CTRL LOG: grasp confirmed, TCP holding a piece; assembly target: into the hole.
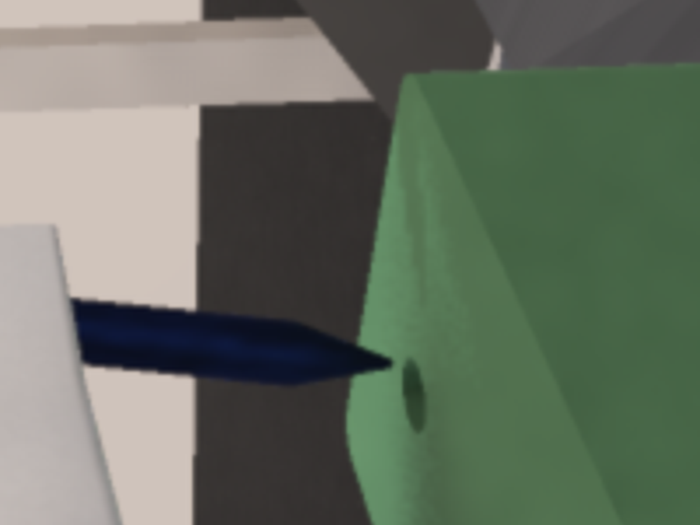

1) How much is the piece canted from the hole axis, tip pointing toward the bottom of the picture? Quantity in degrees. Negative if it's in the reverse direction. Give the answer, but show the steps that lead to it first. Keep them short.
Tip at x=391, y=363
20 mm back along its center line: x=145, y=338
If it were straight, that would be at x=146, y=372
The difference has a component of 34.3 px toward the top of the picture
At about 12.66 px/mm, that's 34.3 / 12.66 = 2.7 mm
Its rear end leans asin(2.7 / 20) = 8° that way, so its tip points toward the bottom of the picture
So: 8

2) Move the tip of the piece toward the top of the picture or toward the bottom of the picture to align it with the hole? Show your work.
Tip at x=391, y=363, hole at x=413, y=395
Gap along the axis ≈ 3.1 mm
Pushed straight in, it lands at x=430, y=362
Its miss has a component of 32.5 px toward the top of the picture
Scale that way ≈ 12.59 px/mm
Offset = 32.5 / 12.59 = 2.6 mm
So: down

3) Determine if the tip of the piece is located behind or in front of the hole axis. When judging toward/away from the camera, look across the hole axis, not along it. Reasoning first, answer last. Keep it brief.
Tip at x=391, y=363, hole at x=413, y=395
Gap along the axis ≈ 3.1 mm
Pushed straight in, it lands at x=430, y=362
Its miss has a component of 20.4 px toward the viewer
Scale that way ≈ 3.57 px/mm
Offset = 20.4 / 3.57 = 5.7 mm
So: in front

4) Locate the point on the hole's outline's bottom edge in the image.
x=418, y=433
